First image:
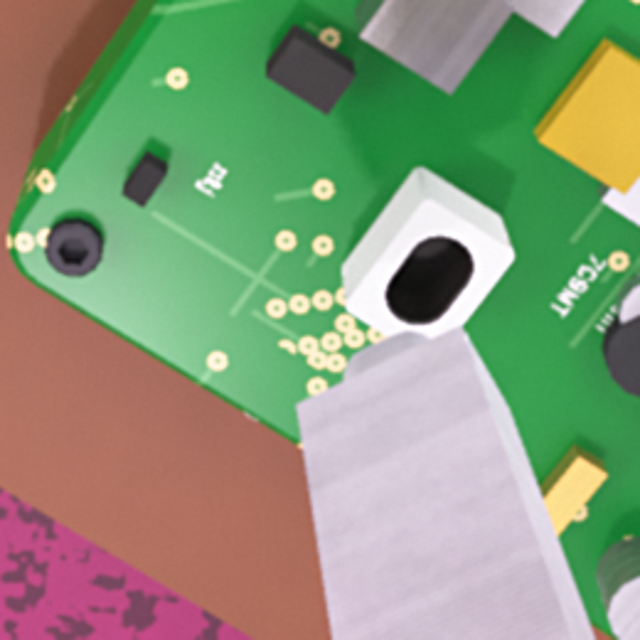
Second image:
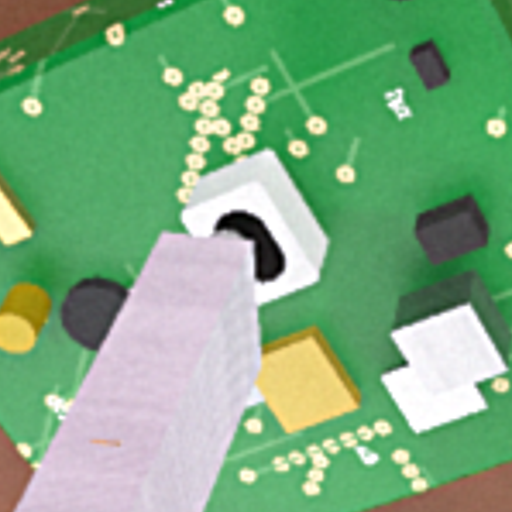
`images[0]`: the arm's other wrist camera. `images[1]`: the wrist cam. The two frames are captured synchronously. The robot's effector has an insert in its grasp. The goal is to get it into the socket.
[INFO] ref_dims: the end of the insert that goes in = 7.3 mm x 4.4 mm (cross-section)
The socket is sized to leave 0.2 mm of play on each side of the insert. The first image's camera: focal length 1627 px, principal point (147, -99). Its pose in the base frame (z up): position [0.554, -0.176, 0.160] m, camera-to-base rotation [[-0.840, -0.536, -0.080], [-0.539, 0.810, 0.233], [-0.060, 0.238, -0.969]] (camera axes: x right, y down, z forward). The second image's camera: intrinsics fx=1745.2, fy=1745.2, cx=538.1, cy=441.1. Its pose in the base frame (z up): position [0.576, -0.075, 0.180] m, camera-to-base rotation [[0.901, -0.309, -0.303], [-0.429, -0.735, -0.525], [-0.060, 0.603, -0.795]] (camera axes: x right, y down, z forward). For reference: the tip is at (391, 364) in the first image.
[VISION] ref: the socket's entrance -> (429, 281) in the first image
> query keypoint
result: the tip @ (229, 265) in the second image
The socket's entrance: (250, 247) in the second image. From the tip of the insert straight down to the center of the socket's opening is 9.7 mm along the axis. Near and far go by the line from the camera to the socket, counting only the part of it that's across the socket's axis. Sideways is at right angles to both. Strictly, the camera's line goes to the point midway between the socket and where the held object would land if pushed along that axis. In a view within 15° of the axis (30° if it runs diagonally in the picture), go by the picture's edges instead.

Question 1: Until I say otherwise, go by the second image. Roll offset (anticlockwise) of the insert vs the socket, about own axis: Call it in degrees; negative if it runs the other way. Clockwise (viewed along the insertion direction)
-28.0

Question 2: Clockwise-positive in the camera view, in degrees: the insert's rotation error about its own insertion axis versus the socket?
28.0°

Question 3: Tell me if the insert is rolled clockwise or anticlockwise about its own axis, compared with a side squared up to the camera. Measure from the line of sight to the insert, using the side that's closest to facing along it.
Anticlockwise

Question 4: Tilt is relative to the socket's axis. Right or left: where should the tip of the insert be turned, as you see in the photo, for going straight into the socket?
left

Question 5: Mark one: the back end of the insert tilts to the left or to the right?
left

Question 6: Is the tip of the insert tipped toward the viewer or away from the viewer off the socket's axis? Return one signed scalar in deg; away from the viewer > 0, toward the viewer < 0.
-3.1

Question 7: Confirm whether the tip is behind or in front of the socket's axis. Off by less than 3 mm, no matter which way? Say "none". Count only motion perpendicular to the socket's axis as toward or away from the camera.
In front

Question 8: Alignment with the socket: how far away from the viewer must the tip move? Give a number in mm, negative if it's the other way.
3.9

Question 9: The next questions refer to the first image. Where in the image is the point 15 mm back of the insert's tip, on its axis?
(425, 493)

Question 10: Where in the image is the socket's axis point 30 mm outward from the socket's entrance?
(483, 515)

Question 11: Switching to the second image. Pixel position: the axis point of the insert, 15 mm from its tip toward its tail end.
(181, 369)

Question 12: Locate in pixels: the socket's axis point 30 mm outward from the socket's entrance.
(176, 445)

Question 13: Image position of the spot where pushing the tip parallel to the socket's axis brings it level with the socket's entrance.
(251, 208)

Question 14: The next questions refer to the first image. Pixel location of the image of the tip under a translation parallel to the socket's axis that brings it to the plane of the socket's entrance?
(380, 300)
